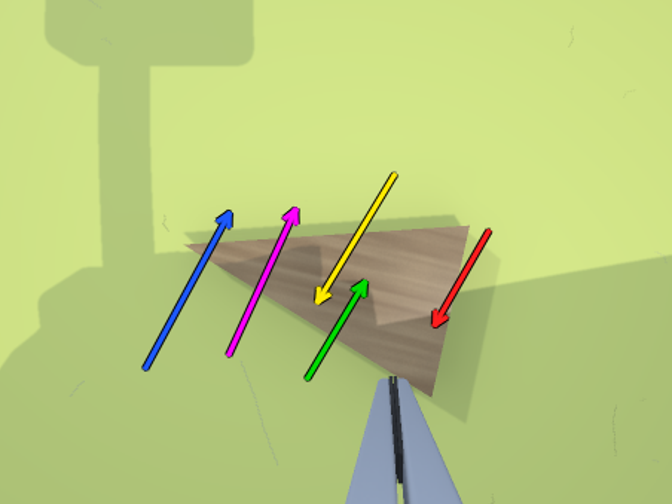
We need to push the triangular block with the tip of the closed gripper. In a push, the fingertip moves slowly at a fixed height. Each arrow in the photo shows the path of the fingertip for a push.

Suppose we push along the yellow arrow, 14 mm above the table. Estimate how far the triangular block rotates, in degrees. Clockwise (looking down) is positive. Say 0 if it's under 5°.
-23
